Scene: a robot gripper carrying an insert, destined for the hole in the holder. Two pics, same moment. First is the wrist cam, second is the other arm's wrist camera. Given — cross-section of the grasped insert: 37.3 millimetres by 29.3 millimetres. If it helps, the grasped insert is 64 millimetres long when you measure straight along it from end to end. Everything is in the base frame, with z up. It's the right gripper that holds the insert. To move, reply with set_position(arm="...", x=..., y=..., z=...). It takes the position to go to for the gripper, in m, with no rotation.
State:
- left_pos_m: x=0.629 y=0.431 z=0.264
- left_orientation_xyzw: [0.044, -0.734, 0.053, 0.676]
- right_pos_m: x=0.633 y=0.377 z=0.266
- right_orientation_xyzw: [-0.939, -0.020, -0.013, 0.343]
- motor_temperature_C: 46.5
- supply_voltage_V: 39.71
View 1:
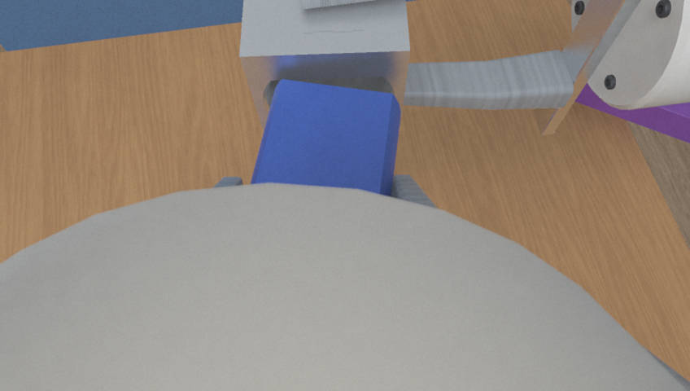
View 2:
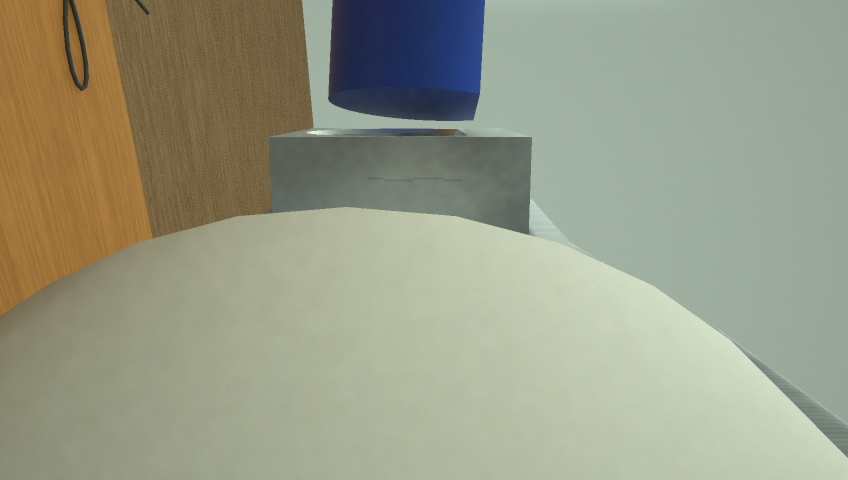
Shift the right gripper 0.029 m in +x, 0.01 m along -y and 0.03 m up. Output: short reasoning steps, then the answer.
Now at x=0.633 y=0.377 z=0.266
Move by x=0.029 y=-0.010 z=0.030
x: 0.633 + 0.029 = 0.662
y: 0.377 - 0.010 = 0.367
z: 0.266 + 0.030 = 0.296
Answer: set_position(arm="right", x=0.662, y=0.367, z=0.296)
